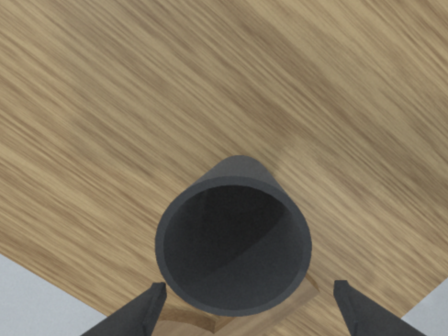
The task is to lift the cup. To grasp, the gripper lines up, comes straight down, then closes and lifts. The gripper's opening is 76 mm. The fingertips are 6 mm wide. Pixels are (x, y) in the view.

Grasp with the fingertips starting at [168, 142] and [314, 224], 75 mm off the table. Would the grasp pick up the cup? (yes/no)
no
